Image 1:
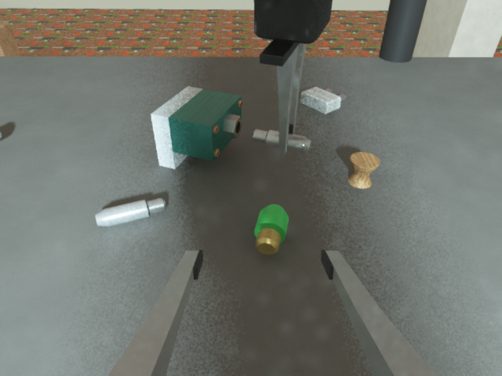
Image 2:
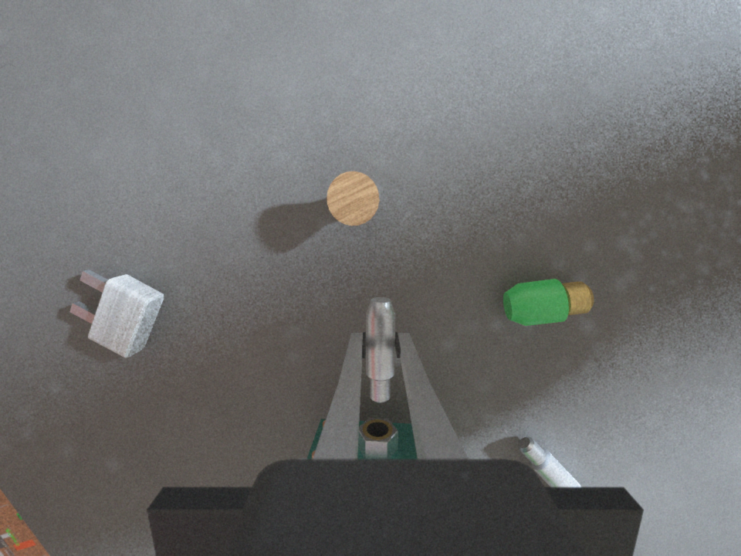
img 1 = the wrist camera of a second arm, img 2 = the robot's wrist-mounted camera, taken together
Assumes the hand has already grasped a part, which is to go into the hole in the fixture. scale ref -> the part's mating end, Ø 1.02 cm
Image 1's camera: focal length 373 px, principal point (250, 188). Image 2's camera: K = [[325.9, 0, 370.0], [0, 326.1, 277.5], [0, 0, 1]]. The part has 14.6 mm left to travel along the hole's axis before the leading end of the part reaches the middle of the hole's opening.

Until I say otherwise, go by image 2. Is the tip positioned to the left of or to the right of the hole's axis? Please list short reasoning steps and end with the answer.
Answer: Tip at (380, 398), hole at (377, 429)
Gap along the axis ≈ 14.6 mm
Pushed straight in, it lands at (379, 424)
Its miss has a component of 2.2 px to the right
Scale that way ≈ 2.03 px/mm
Offset = 2.2 / 2.03 = 1.1 mm
=> right
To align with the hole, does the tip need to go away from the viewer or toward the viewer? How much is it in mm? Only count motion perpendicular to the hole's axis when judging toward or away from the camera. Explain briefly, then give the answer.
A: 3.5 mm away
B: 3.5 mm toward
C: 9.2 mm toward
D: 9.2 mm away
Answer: Image 2: tip at (380, 398), hole at (377, 429)
Image 1: tip at (253, 134), hole at (238, 127)
Let g be the gap along the axis, d the offset away from image 2's camera, and s the offset to the right in image 2
s ≈ 1.1 mm
In image 2 it looks 13.6 mm out along the axis: 0.79 g + 0.62 d = 13.6
In image 1 it looks 3.5 mm across the axis (down is positive): 0.83 d + 0.55 s = 3.5
Solving: g = 14.5 mm, d = 3.5 mm
=> B
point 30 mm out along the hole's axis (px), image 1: (270, 134)
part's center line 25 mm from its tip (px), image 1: (281, 140)
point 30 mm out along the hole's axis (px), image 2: (377, 373)
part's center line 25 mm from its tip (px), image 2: (380, 351)
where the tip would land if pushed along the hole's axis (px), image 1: (237, 131)
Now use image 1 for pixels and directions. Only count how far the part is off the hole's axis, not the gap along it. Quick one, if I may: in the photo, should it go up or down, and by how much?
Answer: Up, 3.5 mm
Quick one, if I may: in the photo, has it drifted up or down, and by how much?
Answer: Down, 3.5 mm
